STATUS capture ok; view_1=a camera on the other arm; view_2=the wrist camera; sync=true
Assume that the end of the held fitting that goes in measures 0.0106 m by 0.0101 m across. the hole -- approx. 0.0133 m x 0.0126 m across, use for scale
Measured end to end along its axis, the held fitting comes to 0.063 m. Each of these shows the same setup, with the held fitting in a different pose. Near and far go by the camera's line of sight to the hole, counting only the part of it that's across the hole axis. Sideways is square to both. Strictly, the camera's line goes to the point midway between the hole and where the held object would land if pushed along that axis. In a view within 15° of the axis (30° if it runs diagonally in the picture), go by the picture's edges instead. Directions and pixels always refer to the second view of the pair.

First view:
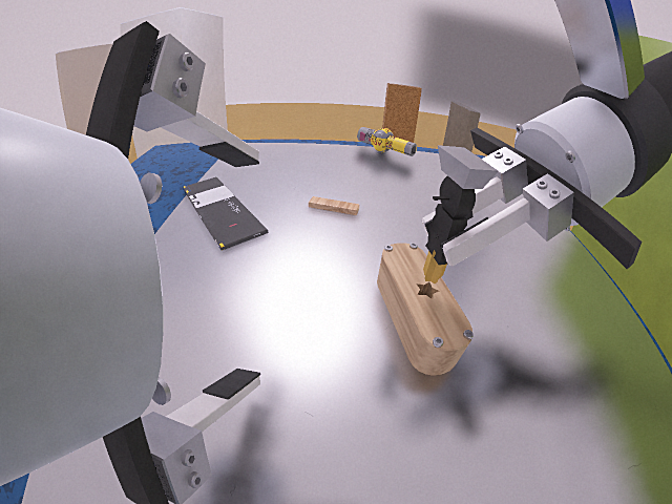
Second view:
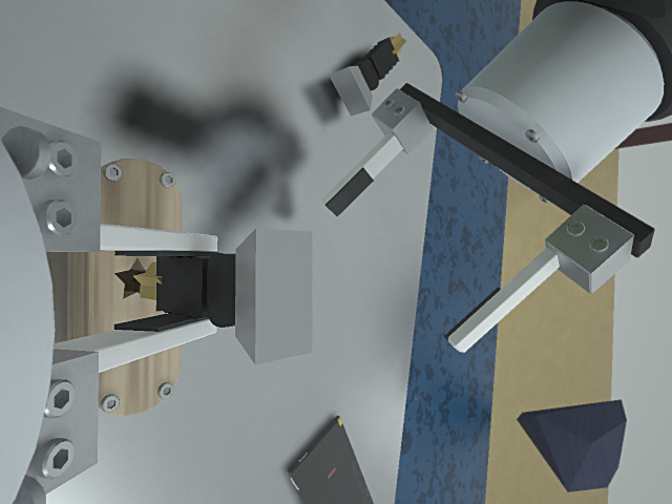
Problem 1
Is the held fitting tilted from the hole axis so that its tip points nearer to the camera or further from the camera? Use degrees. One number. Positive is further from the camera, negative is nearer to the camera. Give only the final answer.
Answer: 0
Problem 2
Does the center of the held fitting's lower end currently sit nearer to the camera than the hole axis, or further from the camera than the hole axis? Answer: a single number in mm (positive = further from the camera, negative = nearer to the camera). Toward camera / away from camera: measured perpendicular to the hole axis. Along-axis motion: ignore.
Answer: 0.0
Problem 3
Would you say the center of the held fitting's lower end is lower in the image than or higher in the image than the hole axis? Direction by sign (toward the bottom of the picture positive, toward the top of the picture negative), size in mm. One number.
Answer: 0.0
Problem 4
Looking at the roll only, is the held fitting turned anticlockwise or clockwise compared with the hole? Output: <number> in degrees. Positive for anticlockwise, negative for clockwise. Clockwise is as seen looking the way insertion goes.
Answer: 0

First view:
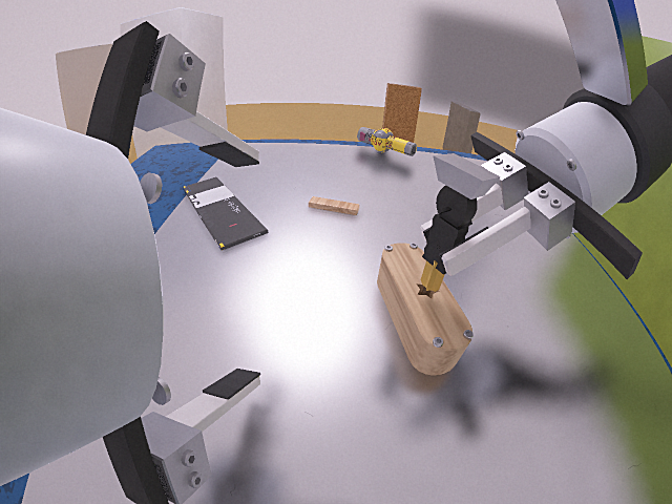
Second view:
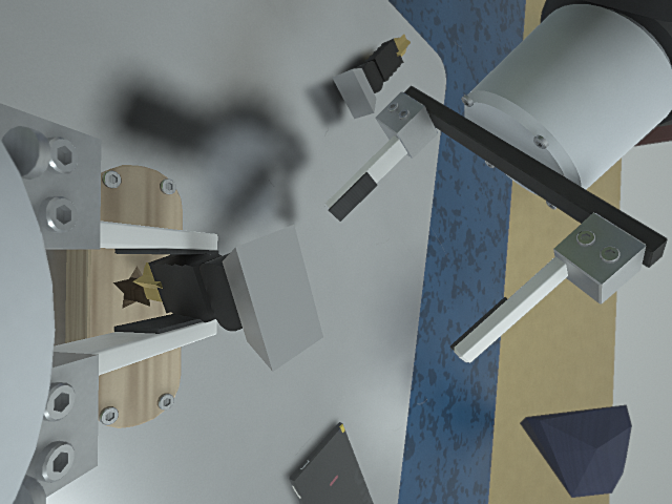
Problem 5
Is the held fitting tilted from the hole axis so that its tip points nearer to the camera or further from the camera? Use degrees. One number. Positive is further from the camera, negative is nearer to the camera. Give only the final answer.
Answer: 0
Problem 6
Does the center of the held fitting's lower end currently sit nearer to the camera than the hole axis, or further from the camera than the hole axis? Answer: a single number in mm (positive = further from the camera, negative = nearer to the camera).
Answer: 0.9
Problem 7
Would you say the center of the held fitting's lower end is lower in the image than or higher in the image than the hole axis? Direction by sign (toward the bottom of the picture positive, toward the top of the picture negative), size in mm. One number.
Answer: -3.1
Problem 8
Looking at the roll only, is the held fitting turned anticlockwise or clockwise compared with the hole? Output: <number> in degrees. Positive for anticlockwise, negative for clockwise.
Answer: 20

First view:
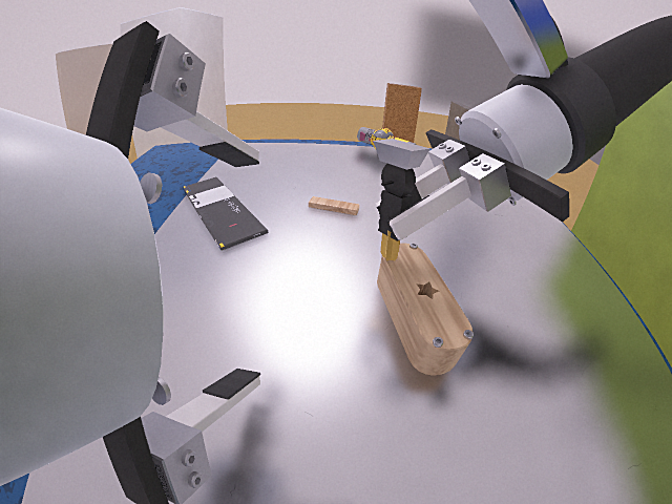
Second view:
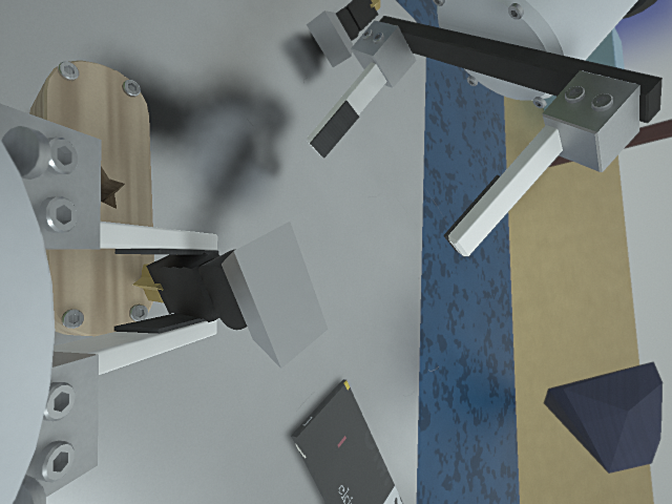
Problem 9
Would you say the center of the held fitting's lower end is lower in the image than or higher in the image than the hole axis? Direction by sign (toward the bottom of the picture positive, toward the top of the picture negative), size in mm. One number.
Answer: 29.1
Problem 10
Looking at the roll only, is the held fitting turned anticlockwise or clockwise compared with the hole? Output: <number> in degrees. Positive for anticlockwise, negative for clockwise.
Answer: 26
